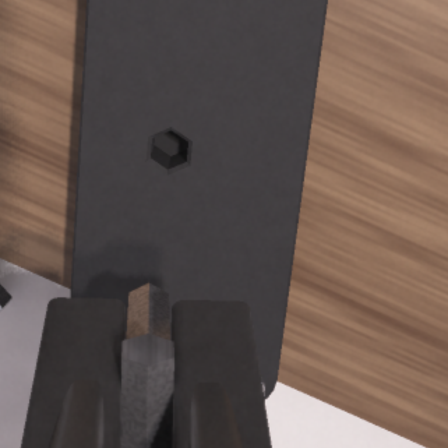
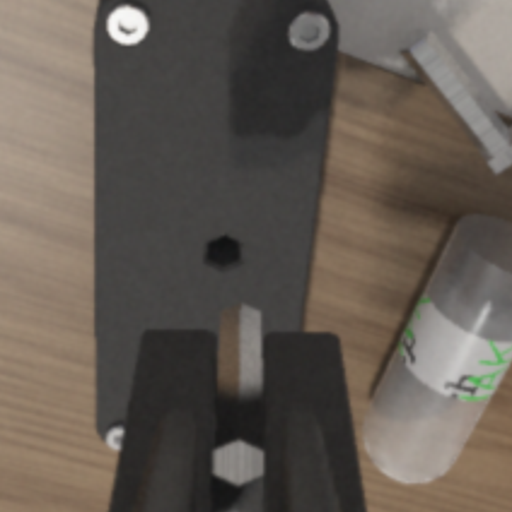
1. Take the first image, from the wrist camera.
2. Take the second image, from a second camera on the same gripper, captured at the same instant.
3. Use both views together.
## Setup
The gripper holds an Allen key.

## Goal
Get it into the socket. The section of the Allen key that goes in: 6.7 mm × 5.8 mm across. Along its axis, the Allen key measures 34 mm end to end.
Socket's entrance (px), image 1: (169, 151)
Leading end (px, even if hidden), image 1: (148, 302)
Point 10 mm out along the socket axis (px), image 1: (164, 171)
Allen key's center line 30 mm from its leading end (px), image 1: (146, 429)
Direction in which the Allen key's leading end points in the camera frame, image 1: [0.02, -0.30, 0.95]
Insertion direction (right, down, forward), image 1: [0.11, -0.29, 0.95]
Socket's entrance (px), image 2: (224, 253)
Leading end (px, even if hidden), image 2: (240, 319)
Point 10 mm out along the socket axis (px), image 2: (228, 286)
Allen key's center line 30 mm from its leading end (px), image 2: (238, 480)
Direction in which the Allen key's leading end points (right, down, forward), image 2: [0.02, -0.48, 0.88]
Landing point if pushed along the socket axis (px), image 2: (226, 199)
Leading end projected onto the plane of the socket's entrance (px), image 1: (166, 213)
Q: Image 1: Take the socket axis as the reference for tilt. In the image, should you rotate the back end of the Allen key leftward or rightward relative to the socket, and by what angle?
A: Leftward, 5.1°
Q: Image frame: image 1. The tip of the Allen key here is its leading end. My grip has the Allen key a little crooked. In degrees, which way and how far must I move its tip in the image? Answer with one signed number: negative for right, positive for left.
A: -5.1°
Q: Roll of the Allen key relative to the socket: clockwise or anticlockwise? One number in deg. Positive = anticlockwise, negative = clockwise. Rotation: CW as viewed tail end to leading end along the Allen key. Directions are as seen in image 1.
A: 3.5
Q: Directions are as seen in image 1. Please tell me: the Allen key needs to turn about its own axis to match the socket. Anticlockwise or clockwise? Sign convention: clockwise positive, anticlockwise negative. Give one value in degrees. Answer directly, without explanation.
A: 3.5
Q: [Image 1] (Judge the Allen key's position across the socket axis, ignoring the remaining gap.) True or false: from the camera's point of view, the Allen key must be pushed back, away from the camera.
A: False
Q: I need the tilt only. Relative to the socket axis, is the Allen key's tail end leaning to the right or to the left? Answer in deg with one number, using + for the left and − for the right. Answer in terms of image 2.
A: 5.1
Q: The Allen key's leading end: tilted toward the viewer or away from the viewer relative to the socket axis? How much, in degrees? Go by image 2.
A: Away, 0.7°
